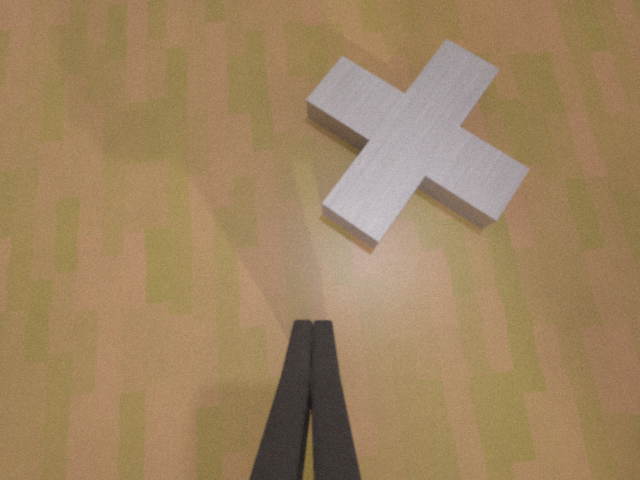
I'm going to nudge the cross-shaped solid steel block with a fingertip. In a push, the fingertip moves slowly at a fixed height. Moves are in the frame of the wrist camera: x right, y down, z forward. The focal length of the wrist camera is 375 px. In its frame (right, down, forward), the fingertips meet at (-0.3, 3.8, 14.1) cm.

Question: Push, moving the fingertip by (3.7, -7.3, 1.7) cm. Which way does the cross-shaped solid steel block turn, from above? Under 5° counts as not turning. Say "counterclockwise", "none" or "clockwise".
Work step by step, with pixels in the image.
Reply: The push goes from (313, 340) to (401, 157).
In the image, it goes mostly up.
The center of mass is at (411, 141).
The push's line passes through the center of mass.
Pushing up, through the center of mass, slides it with almost no turn.
Answer: none

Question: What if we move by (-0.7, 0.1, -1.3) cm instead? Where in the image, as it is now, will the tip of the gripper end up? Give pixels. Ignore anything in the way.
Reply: (290, 354)

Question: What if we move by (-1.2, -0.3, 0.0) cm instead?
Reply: (282, 332)
